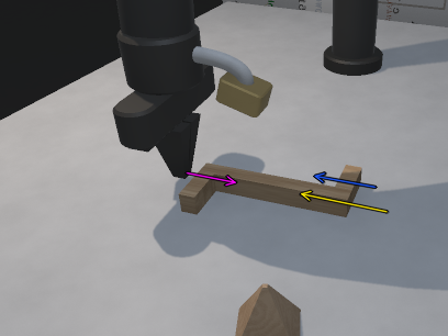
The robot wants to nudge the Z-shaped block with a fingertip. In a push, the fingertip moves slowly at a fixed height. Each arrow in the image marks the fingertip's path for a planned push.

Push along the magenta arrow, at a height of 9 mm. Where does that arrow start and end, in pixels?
From (186, 173) to (235, 182)

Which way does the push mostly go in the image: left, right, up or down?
right

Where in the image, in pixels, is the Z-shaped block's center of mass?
(273, 189)

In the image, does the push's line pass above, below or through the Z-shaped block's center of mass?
Through it

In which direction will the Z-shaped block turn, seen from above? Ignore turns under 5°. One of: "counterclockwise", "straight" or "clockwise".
straight
